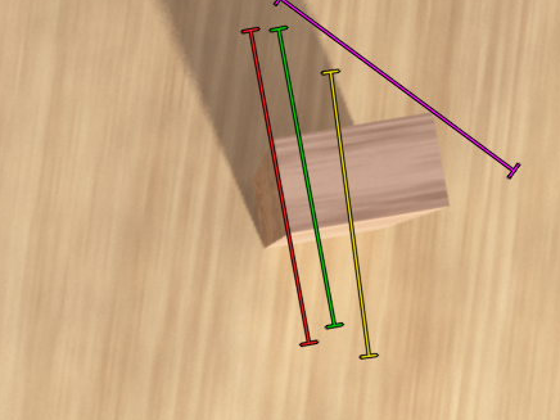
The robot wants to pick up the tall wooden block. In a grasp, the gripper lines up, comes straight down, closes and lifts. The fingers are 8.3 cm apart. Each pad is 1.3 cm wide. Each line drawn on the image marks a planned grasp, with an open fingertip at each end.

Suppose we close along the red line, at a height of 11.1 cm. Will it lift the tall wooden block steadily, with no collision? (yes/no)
no
